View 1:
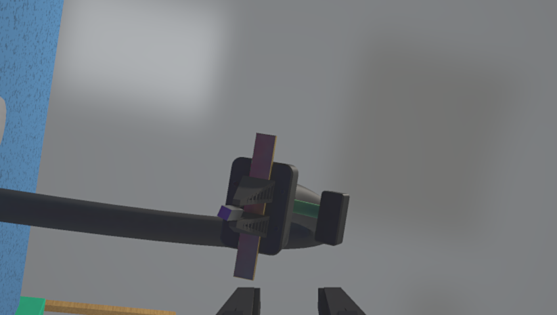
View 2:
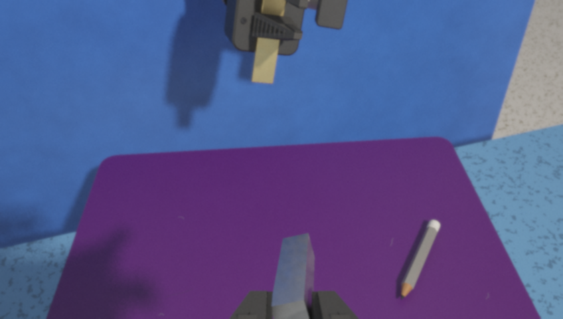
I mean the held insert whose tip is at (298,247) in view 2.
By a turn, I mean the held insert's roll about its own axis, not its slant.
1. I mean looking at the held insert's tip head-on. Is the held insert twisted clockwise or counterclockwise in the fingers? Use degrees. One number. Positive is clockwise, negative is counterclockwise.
15
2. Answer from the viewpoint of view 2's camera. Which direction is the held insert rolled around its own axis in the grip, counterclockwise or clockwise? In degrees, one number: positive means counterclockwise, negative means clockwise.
15
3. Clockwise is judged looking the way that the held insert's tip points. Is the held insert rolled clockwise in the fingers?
No
